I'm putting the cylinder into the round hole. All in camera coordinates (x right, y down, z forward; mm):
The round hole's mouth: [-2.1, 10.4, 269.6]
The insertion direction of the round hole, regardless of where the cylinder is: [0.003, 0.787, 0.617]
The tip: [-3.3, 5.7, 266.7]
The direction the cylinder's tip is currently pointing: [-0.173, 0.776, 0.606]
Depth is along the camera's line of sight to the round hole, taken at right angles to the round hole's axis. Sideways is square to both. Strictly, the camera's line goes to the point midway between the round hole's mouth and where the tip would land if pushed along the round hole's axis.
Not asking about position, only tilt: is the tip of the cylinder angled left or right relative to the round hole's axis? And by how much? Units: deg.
10.1° left

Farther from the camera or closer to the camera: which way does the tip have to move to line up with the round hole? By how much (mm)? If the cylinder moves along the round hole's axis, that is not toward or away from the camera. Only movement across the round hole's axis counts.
0.7 mm closer

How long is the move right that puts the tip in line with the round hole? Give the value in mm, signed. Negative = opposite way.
1.2
